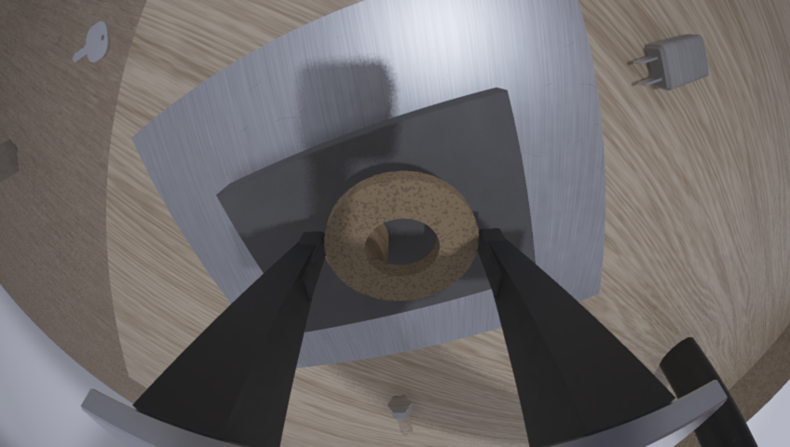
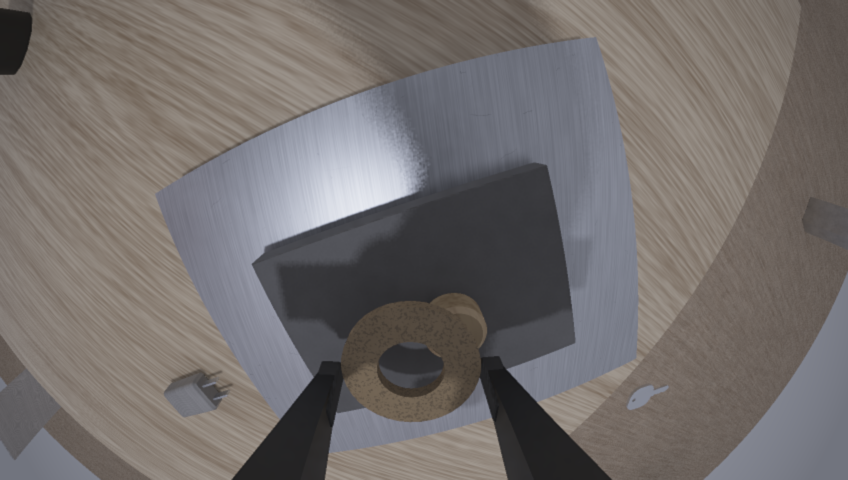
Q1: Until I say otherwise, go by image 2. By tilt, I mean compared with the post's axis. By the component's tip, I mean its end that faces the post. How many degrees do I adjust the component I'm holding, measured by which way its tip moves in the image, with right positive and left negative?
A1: -2°
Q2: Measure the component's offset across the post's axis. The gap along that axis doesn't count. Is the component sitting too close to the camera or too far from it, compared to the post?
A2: Too far
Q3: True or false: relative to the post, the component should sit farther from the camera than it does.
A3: False
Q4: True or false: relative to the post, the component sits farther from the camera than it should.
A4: True
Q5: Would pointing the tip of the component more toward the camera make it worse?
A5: No
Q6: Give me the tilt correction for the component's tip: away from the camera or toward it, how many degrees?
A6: Toward the camera, 6°
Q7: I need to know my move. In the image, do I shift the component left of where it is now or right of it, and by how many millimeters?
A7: Right of it, 19.1 mm
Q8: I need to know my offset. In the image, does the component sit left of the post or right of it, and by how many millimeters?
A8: Left of it, 19.1 mm
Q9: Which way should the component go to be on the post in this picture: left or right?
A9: right
